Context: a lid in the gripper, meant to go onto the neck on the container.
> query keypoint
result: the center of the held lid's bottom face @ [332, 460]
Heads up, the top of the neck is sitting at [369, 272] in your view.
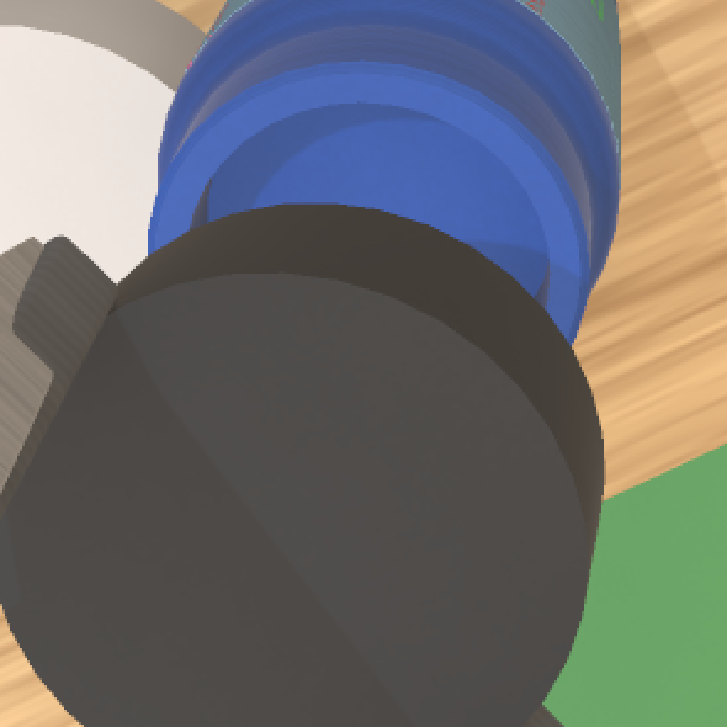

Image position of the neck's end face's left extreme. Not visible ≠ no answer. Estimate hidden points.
[158, 220]
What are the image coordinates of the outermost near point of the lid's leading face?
[398, 213]
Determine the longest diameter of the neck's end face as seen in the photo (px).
427 px
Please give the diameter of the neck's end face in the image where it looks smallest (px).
379 px
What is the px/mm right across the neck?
10.8
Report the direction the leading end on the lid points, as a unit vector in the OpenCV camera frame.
[0.01, -0.31, 0.95]
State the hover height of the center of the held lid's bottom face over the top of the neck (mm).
26.2 mm
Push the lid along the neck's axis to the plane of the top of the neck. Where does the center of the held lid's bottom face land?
[367, 322]
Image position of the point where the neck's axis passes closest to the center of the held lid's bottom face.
[334, 404]
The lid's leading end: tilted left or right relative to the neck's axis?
Right
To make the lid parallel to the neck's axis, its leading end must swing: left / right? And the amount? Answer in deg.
Left, 5°
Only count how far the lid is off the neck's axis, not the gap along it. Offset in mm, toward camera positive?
-5.2 mm
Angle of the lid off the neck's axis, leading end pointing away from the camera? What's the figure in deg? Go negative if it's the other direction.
3
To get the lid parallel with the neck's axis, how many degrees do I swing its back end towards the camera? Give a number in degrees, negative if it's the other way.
-3
